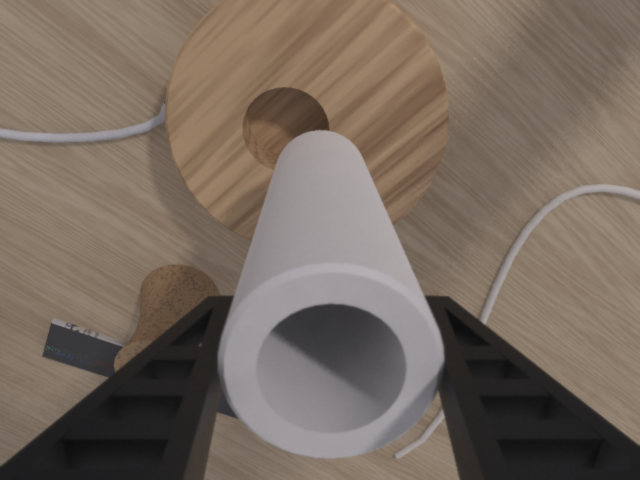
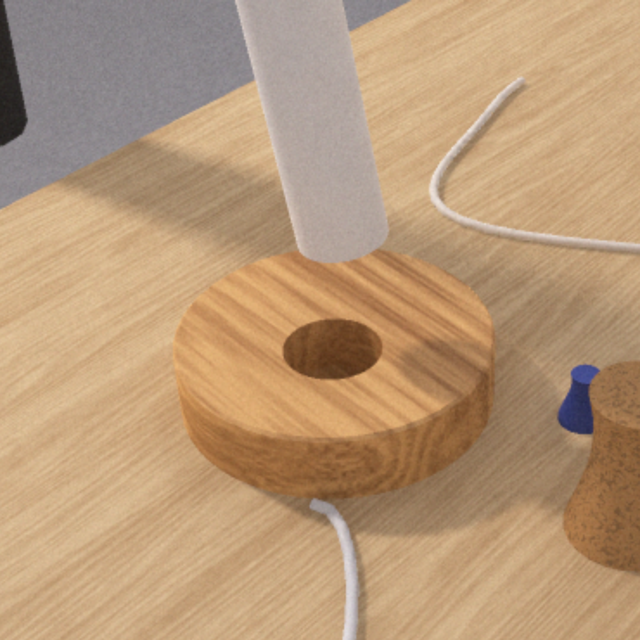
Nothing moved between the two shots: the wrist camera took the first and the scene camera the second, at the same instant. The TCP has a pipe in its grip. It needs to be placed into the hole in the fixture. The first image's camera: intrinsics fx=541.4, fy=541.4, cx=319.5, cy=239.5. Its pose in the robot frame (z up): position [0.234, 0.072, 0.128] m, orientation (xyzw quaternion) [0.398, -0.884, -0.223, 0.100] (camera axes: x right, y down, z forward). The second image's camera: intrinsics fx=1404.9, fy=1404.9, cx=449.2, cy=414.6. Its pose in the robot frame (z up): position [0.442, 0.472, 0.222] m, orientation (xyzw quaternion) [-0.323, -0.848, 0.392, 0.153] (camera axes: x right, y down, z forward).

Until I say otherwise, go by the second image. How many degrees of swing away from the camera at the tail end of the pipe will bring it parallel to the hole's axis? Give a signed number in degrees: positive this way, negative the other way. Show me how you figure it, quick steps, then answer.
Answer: If it were straight, the pipe would be seen about 57° from end-on
It's seen about 59° from end-on
Its tail end leans 59 - 57 = 2° further from the camera, so its tip points nearer to the camera
Final answer: -2
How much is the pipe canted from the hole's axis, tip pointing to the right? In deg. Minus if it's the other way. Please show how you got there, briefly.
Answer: Tip at (343,236)
50 mm back along its center line: (315,114)
If it were straight, that would be at (336,114)
The difference has a component of 21.5 px to the left
At about 2.9 px/mm, that's 21.5 / 2.9 = 7.4 mm
Its tail end leans asin(7.4 / 50) = 9° that way, so its tip points to the right
Final answer: 9
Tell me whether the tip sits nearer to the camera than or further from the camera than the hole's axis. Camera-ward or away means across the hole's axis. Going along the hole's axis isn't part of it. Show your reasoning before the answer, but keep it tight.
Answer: The second image: tip at (343,236), hole at (332,348)
The first image: tip at (320,176), hole at (286,131)
Let g be the gap along the axis, d the offset away from the second image's camera, and s the offset to the right in the second image
s ≈ 6.2 mm
In the second image it looks 40.8 mm out along the axis: 0.79 g + 0.61 d = 40.8
In the first image it looks 15.7 mm across the axis (right is positive): 0.96 d + 0.29 s = 15.7
Solving: g = 40.5 mm, d = 14.5 mm
Final answer: Further
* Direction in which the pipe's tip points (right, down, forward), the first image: [-0.01, -0.34, 0.94]
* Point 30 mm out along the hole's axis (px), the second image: (328,283)
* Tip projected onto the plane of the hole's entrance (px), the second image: (347,324)
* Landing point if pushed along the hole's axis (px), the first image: (320,142)
